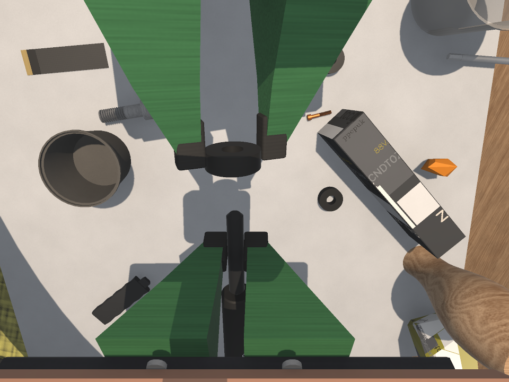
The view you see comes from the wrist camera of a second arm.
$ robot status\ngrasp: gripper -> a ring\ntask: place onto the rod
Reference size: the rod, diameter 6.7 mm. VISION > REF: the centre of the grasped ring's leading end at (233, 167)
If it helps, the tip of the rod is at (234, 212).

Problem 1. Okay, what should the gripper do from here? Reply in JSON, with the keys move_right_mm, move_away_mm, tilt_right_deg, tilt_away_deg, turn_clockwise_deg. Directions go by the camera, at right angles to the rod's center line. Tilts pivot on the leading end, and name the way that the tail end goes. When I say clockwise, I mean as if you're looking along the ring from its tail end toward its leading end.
{"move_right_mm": 0.1, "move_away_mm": -0.4, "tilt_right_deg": 0, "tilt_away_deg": 0, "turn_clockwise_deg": 0}
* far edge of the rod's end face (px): (234, 210)
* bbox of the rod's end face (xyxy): [229, 210, 239, 215]
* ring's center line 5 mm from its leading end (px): (232, 154)
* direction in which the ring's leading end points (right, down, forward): [0.00, 0.91, 0.41]
